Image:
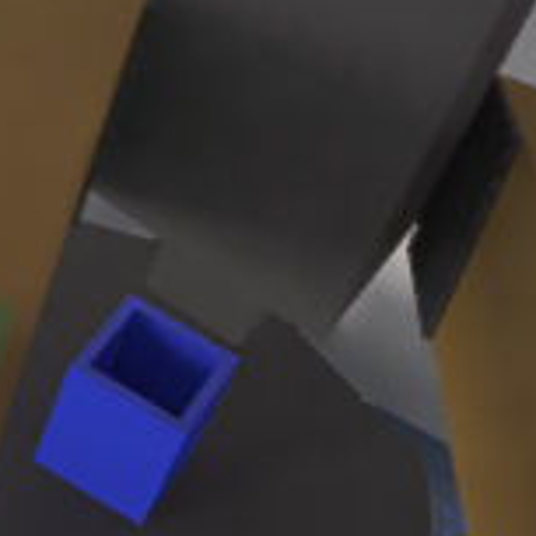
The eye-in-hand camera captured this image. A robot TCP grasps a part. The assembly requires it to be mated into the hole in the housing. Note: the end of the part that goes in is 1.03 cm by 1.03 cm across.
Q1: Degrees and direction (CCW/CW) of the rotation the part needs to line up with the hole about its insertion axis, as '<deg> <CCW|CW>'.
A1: 5 CCW
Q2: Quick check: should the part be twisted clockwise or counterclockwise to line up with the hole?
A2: counterclockwise
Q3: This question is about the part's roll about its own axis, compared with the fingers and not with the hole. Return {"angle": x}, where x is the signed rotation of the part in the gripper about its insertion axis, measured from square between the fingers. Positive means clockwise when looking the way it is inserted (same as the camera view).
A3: {"angle": 22}
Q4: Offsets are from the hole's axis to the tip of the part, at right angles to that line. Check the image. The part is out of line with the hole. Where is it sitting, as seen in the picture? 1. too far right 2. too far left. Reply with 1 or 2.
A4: 1
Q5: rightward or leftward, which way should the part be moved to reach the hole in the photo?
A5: leftward
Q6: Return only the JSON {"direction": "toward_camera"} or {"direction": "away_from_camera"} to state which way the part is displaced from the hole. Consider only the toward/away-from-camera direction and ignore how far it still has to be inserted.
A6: {"direction": "toward_camera"}
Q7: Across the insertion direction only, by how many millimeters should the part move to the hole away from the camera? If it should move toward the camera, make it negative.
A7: +3.3 mm
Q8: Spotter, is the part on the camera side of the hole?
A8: Yes
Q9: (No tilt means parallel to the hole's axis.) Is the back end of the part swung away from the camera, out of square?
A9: Yes
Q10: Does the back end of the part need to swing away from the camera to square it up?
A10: No
